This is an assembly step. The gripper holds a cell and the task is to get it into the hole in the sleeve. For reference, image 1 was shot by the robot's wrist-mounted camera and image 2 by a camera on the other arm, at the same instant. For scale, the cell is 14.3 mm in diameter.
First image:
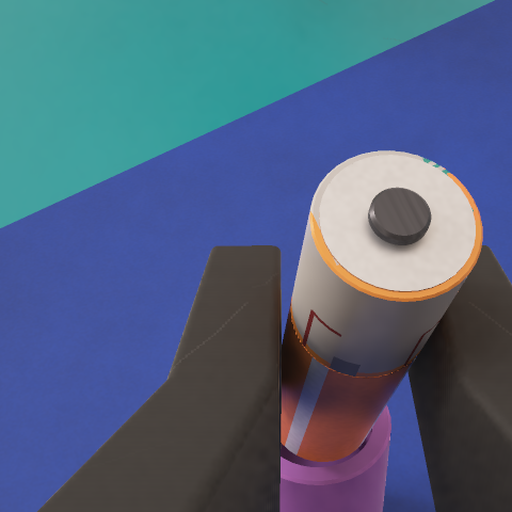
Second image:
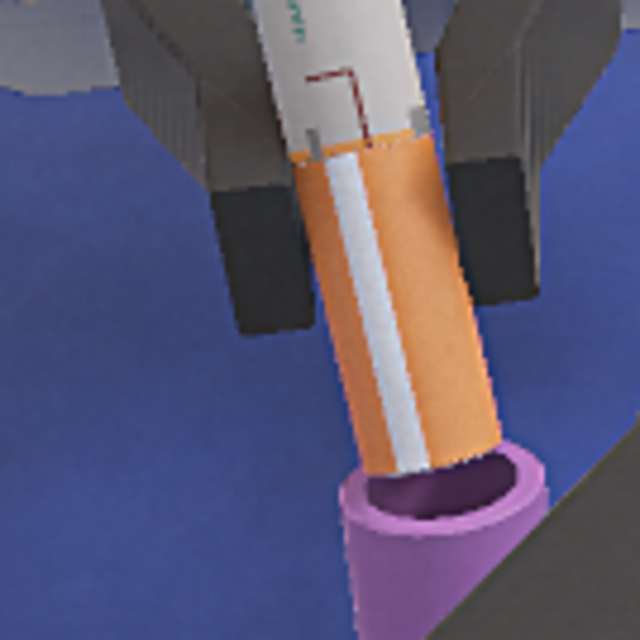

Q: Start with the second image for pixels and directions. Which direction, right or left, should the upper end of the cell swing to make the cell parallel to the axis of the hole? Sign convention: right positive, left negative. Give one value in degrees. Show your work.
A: Lower end at (434, 459)
30 mm back along its center line: (367, 175)
If it were straight, that would be at (402, 191)
The difference has a component of 33.5 px left
At about 10.25 px/mm, that's 33.5 / 10.25 = 3.3 mm
Its upper end leans asin(3.3 / 30) = 6° that way, so its lower end points right
=> 6
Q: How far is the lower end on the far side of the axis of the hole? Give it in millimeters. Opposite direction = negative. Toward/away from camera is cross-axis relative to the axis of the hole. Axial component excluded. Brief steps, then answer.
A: The second image: lower end at (434, 459), hole at (442, 481)
The first image: lower end at (320, 412), hole at (316, 420)
Let g be the gap along the axis, d the offset away from the second image's camera, and s the offset to the right in the second image
s ≈ -0.5 mm
In the second image it looks 2.4 mm out along the axis: 0.88 g + 0.47 d = 2.4
In the first image it looks 1.1 mm out along the axis: 0.6 g - 0.8 d - 0.04 s = 1.1
Solving: g = 2.5 mm, d = 0.5 mm
=> 0.5
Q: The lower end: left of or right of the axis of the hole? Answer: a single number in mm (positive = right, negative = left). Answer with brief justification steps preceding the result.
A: Lower end at (434, 459), hole at (442, 481)
Gap along the axis ≈ 2.4 mm
Pushed straight in, it lands at (437, 480)
Its miss has a component of 4.7 px left
Scale that way ≈ 9.9 px/mm
Offset = 4.7 / 9.9 = 0.5 mm
=> -0.5
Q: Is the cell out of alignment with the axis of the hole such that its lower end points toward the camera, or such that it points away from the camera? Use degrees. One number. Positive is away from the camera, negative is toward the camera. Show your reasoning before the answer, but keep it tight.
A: If it were straight, the cell would be seen about 62° from end-on
It's seen about 82° from end-on
Its upper end leans 82 - 62 = 20° away from the camera, so its lower end points toward the camera
=> -20
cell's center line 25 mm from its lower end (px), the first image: (349, 341)
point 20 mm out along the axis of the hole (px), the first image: (316, 321)
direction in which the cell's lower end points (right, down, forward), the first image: [-0.08, 0.40, 0.91]
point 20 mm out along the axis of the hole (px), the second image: (421, 306)
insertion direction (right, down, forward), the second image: [0.02, 0.91, 0.42]
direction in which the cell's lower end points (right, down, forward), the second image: [0.20, 0.97, 0.12]
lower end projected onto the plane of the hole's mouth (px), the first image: (320, 422)
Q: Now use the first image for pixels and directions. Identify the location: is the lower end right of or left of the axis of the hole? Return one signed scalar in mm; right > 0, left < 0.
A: 0.5
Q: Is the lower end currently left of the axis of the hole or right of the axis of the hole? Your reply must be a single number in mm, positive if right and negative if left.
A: 0.5
